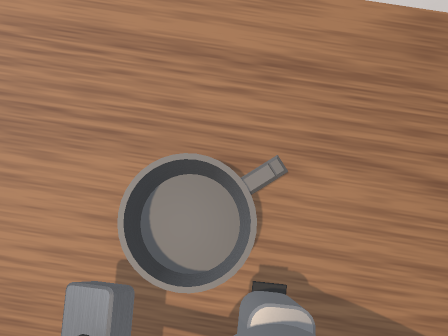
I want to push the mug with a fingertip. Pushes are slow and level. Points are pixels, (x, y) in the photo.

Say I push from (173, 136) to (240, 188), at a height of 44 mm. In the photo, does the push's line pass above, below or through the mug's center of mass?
Above it

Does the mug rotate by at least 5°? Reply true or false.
true
